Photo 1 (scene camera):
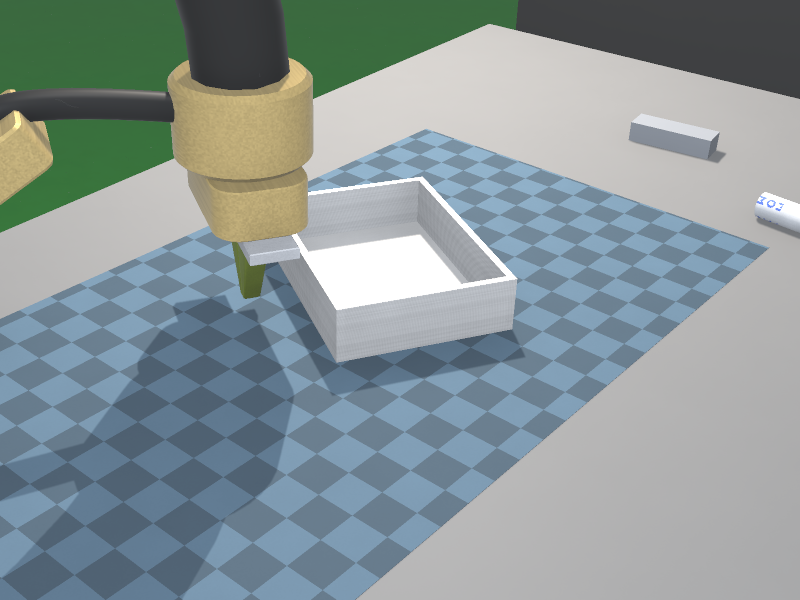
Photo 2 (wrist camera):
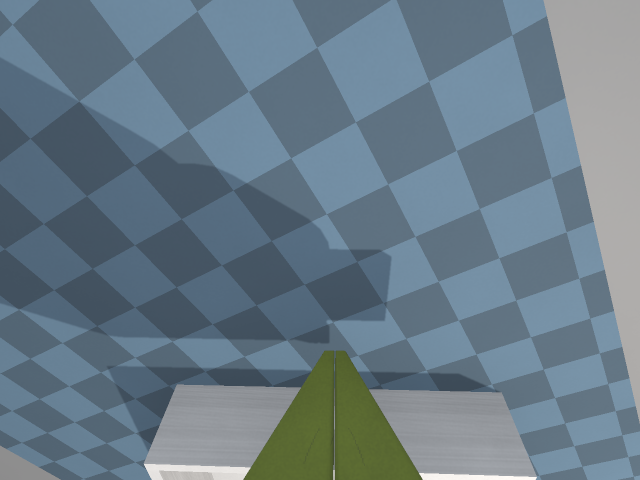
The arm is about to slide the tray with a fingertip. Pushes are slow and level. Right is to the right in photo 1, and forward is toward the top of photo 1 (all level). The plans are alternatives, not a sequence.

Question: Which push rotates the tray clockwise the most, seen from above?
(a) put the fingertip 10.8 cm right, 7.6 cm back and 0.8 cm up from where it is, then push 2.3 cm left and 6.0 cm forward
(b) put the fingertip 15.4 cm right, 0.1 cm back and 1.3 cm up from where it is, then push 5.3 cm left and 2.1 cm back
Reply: (b)
